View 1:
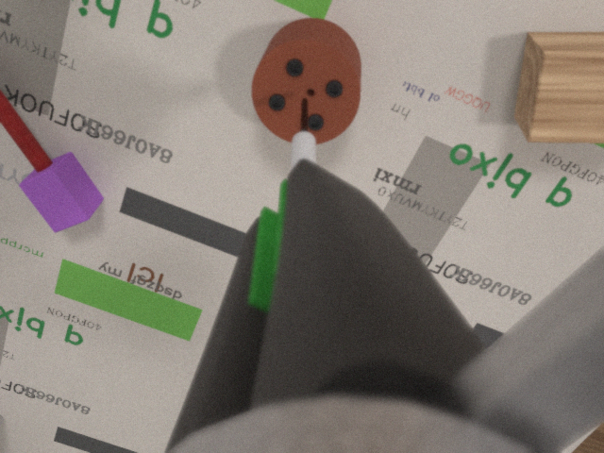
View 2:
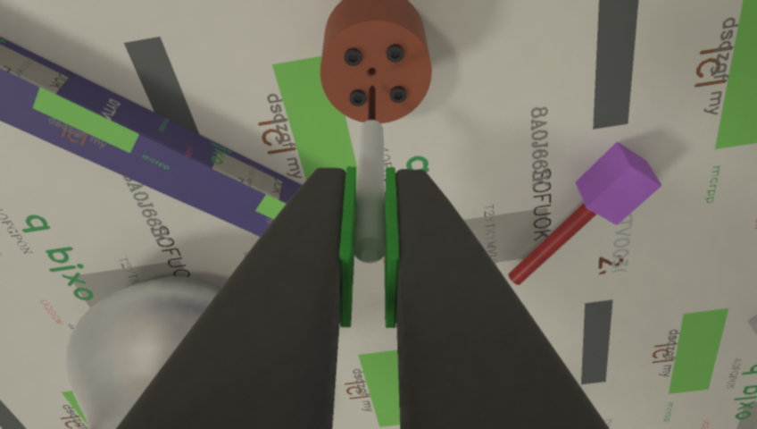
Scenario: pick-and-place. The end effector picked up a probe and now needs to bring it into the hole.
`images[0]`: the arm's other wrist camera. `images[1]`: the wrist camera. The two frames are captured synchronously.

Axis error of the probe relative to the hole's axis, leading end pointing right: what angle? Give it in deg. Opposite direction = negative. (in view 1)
-4.8

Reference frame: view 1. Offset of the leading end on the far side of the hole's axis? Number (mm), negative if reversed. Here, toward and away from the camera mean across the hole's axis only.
-0.5
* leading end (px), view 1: (304, 97)
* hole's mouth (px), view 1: (310, 93)
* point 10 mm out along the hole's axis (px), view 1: (307, 105)
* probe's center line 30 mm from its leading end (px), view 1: (303, 141)
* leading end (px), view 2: (372, 85)
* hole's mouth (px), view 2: (372, 72)
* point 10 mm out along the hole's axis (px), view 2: (372, 87)
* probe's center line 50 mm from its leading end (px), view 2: (370, 168)
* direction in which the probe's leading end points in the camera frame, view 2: [0.00, -0.55, 0.83]
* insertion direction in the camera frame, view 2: [-0.02, -0.62, 0.78]
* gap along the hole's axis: 5.9 mm
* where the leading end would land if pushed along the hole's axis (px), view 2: (372, 76)
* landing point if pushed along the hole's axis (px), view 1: (306, 91)
